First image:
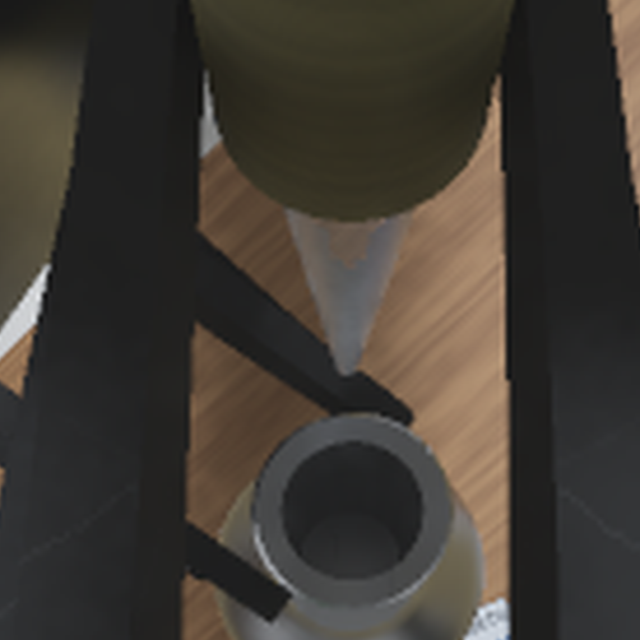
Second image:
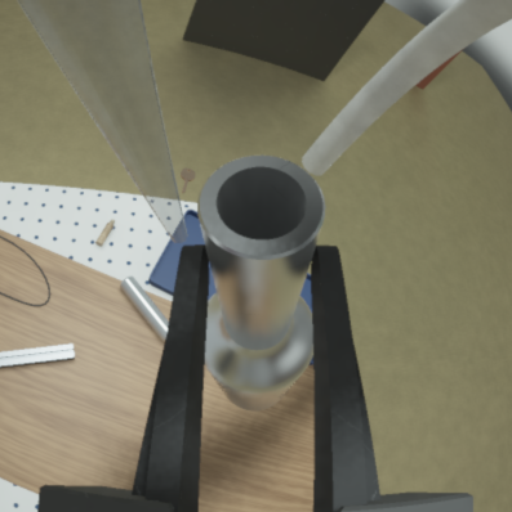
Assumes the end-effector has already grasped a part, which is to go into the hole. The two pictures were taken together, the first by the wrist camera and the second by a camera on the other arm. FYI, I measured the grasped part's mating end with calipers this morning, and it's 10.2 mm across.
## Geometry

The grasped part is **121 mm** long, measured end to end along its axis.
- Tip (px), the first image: (346, 363)
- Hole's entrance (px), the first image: (352, 510)
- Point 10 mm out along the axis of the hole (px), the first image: (353, 496)
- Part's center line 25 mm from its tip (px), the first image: (348, 274)
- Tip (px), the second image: (179, 236)
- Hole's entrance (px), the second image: (261, 200)
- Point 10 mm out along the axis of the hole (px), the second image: (262, 153)
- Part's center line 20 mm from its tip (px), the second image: (131, 120)
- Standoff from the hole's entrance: 3.4 mm
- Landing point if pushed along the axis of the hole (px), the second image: (183, 248)
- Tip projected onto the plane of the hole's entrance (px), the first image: (346, 372)
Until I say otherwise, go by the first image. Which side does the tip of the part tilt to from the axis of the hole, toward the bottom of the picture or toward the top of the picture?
Down
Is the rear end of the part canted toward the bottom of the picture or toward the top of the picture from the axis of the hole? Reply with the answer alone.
Up
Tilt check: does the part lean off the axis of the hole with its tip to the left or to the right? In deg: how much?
0°
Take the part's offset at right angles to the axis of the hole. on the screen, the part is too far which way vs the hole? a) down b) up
b
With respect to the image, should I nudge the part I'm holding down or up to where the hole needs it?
down
